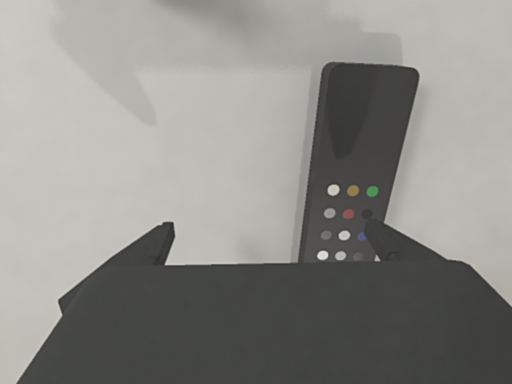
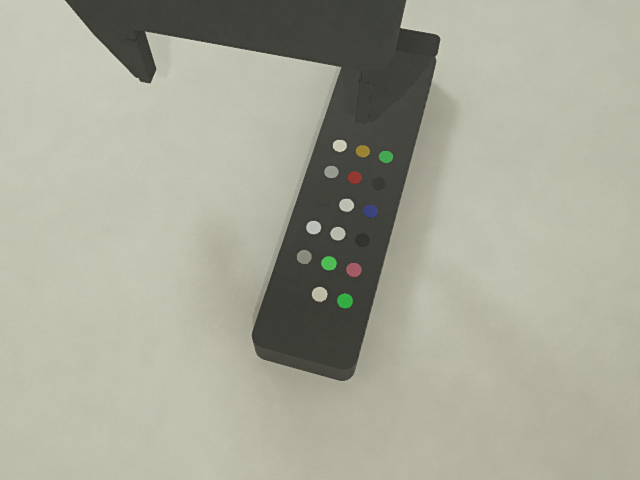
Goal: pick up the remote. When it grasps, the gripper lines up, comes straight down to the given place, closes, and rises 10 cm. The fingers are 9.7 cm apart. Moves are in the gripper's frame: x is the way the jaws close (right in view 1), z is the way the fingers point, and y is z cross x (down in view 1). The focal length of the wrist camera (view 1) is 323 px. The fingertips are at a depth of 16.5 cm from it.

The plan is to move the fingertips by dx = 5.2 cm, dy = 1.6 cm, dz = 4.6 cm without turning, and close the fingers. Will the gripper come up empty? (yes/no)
no

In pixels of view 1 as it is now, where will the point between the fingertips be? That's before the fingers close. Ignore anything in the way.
(343, 210)
